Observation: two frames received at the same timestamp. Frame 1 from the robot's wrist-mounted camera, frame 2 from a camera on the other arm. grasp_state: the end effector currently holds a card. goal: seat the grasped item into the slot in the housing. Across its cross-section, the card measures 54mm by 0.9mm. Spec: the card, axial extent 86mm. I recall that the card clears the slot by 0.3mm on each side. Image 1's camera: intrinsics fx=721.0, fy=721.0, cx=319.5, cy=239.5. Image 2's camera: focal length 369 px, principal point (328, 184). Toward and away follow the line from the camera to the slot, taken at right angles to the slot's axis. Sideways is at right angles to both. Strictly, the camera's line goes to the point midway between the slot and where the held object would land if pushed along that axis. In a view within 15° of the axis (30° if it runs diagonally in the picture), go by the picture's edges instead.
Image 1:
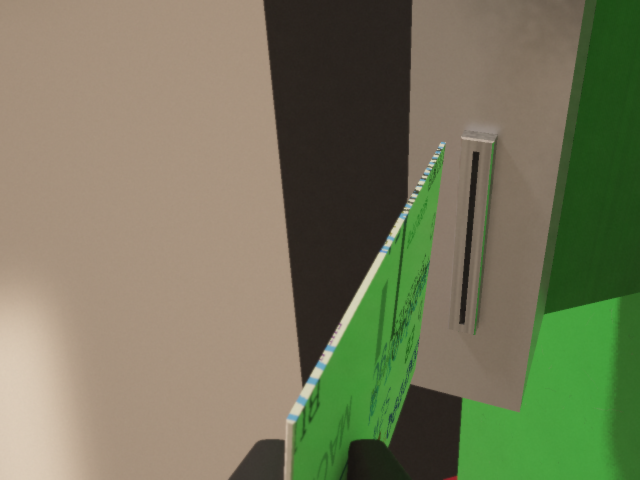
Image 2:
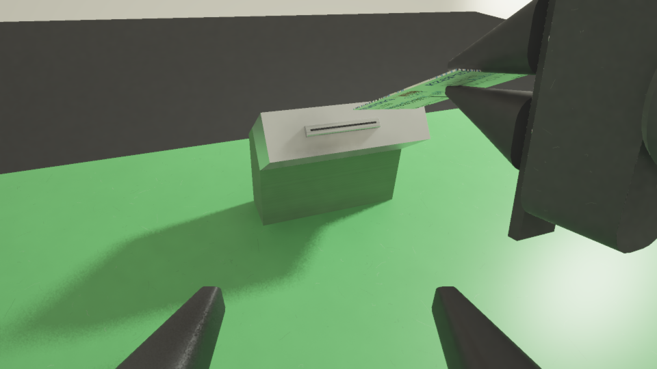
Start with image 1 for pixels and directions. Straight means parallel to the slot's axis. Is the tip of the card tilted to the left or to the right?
The tip is tilted to the left.
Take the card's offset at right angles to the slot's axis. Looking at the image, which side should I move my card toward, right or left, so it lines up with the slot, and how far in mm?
Right, 7 mm
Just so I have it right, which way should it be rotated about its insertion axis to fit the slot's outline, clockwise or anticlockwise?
Anticlockwise
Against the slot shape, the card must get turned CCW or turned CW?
CCW
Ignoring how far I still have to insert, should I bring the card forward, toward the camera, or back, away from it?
I should bring it back.
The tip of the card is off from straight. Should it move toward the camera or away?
toward
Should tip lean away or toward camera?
toward
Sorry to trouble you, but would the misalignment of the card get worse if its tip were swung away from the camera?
Yes
